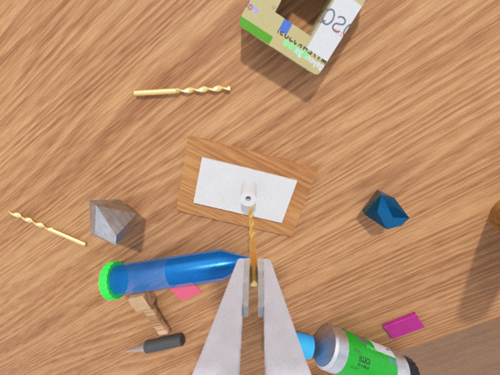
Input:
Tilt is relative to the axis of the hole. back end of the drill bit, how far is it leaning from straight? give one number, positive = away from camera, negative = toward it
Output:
+2°

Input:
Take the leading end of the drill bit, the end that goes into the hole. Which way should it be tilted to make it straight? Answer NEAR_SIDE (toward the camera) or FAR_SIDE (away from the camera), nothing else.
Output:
FAR_SIDE

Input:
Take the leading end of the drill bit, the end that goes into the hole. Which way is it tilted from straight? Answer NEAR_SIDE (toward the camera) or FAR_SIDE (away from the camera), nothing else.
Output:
NEAR_SIDE

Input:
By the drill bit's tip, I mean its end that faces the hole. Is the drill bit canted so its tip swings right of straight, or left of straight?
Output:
Left

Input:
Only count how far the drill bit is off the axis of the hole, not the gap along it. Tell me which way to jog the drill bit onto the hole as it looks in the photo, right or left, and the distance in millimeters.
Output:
Left, 2.1 millimeters

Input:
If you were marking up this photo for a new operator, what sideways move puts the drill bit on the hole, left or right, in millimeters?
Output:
Left, 2.1 mm

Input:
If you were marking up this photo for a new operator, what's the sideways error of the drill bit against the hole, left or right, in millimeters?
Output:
Right, 2.1 mm
